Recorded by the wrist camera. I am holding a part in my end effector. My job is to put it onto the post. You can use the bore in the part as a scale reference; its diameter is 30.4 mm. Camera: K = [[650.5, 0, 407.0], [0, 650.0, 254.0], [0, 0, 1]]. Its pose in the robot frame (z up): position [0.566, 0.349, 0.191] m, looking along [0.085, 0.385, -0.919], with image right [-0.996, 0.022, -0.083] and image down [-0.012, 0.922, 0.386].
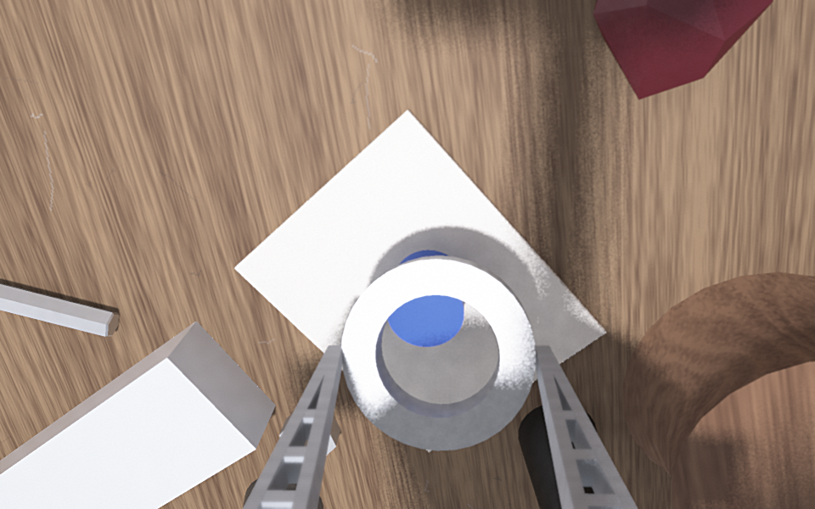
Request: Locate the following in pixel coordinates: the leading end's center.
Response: (440, 346)

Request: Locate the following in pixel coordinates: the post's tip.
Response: (425, 313)

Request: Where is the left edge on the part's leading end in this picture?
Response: (350, 335)

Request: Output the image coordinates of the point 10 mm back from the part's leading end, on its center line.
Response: (437, 356)

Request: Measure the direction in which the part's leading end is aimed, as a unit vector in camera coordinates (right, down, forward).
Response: [0.12, -0.10, 0.99]

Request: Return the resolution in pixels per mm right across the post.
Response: 3.8

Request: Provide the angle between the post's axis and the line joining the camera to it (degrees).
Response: 28°

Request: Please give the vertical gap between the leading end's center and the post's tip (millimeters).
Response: 7.0 mm

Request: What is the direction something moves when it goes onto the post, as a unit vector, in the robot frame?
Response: [0.00, 0.00, -1.00]

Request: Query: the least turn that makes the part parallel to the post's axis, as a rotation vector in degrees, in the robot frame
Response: [-17, -2, 0]

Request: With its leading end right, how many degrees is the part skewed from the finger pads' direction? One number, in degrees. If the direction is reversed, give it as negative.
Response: 5

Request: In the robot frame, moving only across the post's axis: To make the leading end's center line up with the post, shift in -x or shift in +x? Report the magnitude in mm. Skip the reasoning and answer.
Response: +x, 4.2 mm

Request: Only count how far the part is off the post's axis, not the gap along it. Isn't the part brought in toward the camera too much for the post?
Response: No

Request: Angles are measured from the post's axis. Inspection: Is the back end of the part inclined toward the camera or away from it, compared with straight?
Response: The back end is inclined 17° toward the camera.

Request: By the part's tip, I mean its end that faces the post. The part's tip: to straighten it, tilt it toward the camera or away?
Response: Toward, by 17°.

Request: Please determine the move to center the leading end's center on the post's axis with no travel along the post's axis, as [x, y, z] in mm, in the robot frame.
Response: [4.2, -5.8, 0.0]

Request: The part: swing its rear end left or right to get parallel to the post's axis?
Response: right

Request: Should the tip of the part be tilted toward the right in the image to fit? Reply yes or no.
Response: no
